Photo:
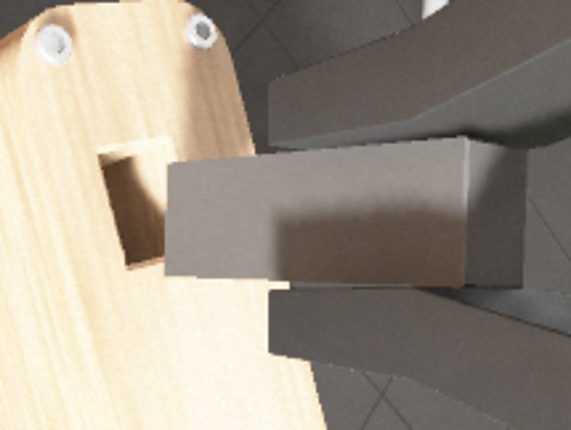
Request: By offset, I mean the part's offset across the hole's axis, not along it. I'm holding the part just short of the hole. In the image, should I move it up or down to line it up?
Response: up
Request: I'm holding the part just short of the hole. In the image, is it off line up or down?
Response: down
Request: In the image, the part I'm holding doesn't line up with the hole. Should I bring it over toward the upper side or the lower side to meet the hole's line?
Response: upper
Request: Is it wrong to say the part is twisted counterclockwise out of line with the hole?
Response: Yes
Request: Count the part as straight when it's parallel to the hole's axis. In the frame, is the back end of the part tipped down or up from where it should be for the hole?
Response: down
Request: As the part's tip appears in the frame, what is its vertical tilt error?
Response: Tip tilted up
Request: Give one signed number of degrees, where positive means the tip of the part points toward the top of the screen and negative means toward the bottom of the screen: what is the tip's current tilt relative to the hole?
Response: 9
